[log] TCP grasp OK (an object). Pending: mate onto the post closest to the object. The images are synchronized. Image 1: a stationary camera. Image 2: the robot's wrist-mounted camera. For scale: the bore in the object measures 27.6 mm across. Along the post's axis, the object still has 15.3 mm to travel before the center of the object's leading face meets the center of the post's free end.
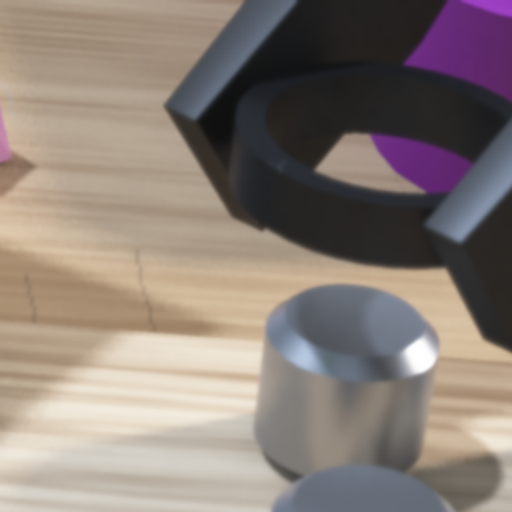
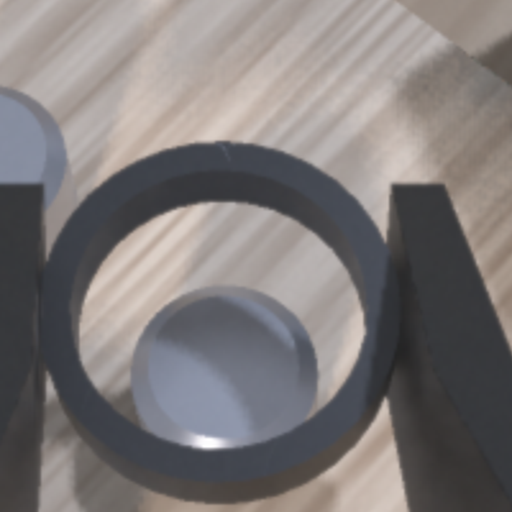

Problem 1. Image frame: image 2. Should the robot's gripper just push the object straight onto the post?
Yes. It's lined up and straight, so slide it straight on.
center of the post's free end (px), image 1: (354,319)
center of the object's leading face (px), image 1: (383,192)
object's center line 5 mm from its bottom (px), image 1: (389,151)
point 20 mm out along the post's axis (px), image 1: (377,159)
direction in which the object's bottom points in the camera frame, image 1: [-0.10, 0.82, 0.57]
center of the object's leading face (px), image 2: (221,332)
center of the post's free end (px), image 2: (223,366)
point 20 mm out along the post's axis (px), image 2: (215,294)
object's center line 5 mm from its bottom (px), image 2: (218,313)
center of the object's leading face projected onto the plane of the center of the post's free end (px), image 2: (226,384)
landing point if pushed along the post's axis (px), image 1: (365,313)
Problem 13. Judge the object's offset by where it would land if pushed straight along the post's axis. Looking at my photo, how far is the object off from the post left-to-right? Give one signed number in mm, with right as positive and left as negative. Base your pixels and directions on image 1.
+1.1 mm
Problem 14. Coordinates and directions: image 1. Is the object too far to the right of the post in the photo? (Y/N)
Y
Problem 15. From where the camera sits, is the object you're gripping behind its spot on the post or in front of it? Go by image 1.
Behind
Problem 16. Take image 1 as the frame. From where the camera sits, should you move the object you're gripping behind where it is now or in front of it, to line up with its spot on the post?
In front
